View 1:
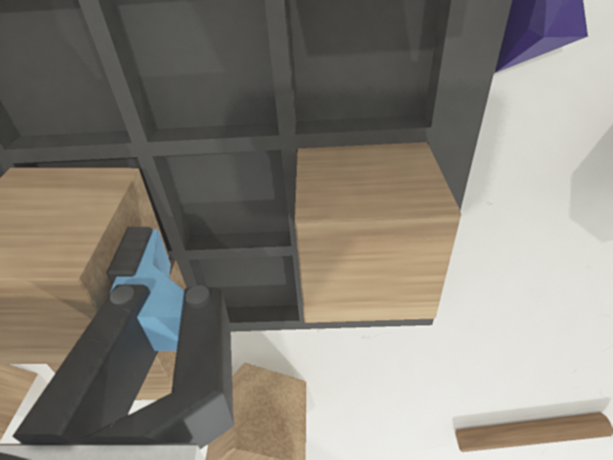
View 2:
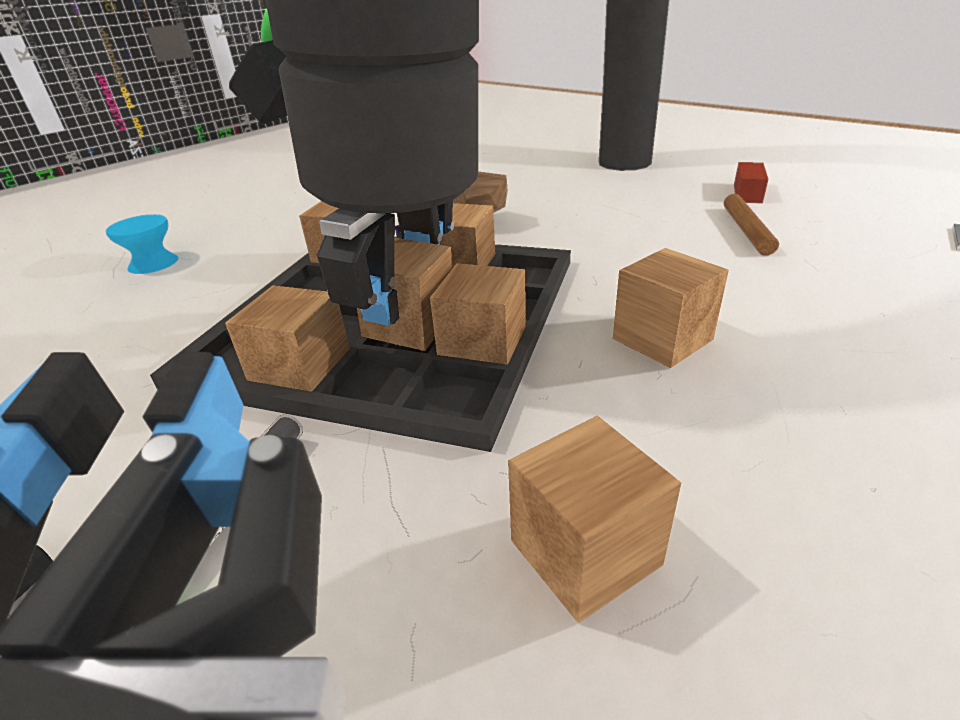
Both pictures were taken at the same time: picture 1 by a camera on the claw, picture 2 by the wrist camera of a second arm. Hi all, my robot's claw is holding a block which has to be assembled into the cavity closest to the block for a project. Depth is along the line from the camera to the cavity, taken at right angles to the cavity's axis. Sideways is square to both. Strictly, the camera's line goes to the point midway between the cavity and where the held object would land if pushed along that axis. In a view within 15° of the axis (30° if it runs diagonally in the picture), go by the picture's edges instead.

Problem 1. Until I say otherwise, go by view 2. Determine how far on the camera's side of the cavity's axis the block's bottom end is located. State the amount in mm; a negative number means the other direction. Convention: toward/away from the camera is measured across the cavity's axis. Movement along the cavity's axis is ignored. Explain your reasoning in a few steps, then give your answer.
View 2: leading end at [408, 325], cavity at [409, 329]
View 1: leading end at [97, 215], cavity at [99, 211]
Let g be the gap along the axis, d the offset away from view 2's camera, and s the offset to the right in view 2
s ≈ 0.2 mm
In view 2 it looks 1.8 mm out along the axis: 0.85 g + 0.52 d = 1.8
In view 1 it looks 1.4 mm out along the axis: 0.71 g - 0.67 d + 0.21 s = 1.4
Solving: g = 2.0 mm, d = 0.1 mm
Answer: -0.1

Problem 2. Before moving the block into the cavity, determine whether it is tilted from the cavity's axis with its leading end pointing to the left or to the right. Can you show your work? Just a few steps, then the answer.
Leading end at [408, 325]
30 mm back along its center line: [403, 270]
If it were straight, that would be at [400, 270]
The difference has a component of 3.2 px to the right
At about 2.2 px/mm, that's 3.2 / 2.2 = 1.5 mm
Its rear end leans asin(1.5 / 30) = 3° that way, so its leading end points to the left
Answer: left

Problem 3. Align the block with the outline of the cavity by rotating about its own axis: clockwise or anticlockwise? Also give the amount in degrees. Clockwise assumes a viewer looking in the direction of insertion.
3 deg anticlockwise

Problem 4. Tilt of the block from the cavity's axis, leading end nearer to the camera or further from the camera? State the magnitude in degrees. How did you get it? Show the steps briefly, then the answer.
Leading end at [408, 325]
30 mm back along its center line: [403, 270]
If it were straight, that would be at [400, 270]
The difference has a component of 0.8 px nearer to the camera
At about 0.96 px/mm, that's 0.8 / 0.96 = 0.8 mm
Its rear end leans asin(0.8 / 30) = 2° that way, so its leading end points further from the camera
Answer: 2 deg further

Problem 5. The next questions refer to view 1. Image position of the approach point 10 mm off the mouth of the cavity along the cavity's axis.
[85, 233]

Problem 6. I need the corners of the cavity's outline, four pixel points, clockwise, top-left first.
[12, 163], [137, 156], [172, 251], [68, 255]

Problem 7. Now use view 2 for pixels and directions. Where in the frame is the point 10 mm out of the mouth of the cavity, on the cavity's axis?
[406, 312]

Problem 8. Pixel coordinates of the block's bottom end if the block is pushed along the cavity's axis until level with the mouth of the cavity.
[409, 329]

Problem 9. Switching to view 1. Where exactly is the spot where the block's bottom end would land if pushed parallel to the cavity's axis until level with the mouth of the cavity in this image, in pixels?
[100, 211]

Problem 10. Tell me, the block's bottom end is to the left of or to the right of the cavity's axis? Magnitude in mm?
0.3 mm right

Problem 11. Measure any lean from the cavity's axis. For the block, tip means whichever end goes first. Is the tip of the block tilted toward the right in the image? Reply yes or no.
no

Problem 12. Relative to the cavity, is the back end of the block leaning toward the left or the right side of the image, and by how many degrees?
Toward the right side, 2 degrees
